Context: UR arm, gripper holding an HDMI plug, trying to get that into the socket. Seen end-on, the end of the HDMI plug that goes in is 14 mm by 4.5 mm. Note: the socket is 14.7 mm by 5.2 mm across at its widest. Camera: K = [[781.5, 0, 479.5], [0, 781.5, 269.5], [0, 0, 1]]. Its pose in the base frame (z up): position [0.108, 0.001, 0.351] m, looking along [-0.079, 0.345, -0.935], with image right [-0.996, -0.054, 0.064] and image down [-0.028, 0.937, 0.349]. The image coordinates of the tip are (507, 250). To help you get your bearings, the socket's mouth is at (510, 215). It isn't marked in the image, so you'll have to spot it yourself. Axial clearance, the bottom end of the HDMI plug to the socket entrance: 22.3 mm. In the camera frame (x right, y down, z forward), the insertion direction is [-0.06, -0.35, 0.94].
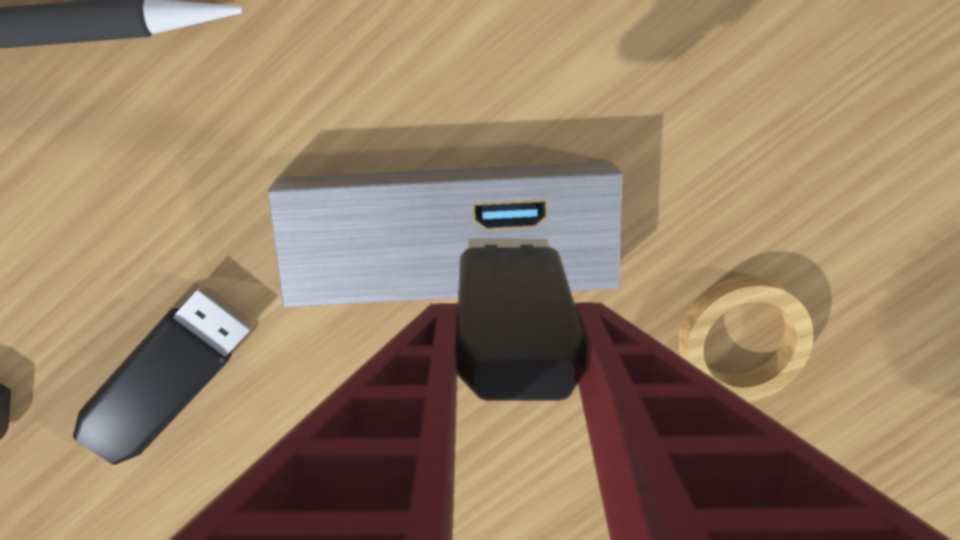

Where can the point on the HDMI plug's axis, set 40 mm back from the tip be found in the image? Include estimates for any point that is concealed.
(520, 351)

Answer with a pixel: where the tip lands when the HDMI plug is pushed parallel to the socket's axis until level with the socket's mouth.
(497, 214)

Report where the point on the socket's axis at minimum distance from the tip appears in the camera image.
(522, 250)

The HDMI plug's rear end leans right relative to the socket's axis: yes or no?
no

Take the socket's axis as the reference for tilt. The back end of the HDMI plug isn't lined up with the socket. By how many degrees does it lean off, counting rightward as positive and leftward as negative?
-3°

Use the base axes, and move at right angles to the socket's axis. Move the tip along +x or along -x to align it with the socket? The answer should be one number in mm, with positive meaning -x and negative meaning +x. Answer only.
2.7

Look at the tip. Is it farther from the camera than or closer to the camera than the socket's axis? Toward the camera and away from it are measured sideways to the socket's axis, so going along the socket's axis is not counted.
closer

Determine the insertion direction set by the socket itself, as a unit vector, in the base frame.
[0.00, 0.00, -1.00]

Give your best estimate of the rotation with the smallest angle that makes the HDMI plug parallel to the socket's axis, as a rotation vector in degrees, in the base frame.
[1, -3, 0]

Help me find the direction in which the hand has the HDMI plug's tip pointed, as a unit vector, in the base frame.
[-0.06, -0.01, -1.00]
